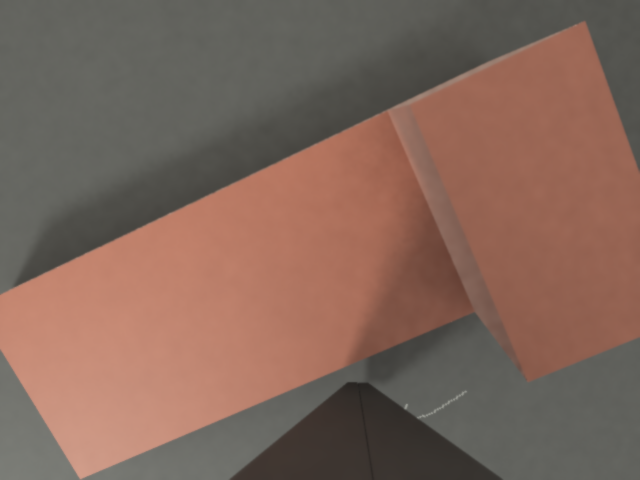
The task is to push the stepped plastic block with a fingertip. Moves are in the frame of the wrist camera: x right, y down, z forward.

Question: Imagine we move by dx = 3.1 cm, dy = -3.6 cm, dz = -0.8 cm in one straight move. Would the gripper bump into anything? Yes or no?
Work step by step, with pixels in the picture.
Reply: Path of the gripper's tip: [356, 398] to [482, 265]
Height above the table: 0.5 cm to 0.5 cm
After 1.3 cm, a finger hits the stepped plastic block at [369, 355].
Answer: Yes
